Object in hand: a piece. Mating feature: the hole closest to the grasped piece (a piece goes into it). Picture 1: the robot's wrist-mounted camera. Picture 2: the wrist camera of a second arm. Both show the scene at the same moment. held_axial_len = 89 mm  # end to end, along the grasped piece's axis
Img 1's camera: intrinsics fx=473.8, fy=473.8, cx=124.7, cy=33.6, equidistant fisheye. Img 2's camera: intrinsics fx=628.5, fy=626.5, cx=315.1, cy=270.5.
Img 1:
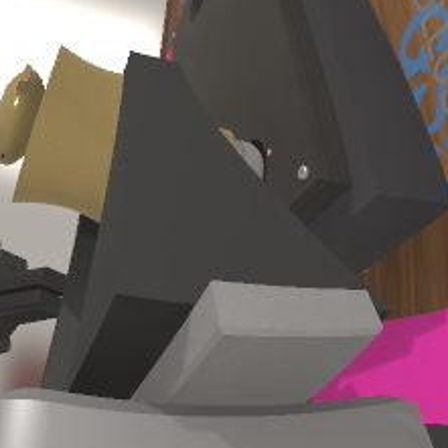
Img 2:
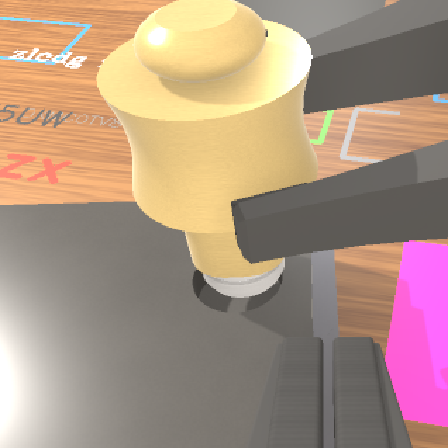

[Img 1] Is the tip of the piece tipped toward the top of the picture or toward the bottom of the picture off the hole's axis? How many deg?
Down, 3 degrees
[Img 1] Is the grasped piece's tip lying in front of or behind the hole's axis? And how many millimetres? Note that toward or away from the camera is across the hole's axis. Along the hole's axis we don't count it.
In front, 3.0 mm
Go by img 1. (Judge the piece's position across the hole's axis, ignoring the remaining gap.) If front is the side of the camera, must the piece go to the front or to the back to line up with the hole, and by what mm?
To the back, 3.0 mm.
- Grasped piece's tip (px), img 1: (245, 182)
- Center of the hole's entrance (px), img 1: (246, 180)
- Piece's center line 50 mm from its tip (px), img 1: (112, 146)
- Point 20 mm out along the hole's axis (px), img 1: (196, 170)
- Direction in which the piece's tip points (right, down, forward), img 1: [0.95, 0.31, 0.10]
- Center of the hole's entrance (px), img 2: (237, 277)
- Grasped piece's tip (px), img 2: (244, 270)
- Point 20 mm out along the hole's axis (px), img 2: (230, 236)
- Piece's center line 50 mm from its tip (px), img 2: (221, 148)
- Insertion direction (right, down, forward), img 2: [0.02, 0.67, 0.74]
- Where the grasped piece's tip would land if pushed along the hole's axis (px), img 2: (245, 273)
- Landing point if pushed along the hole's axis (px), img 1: (249, 183)
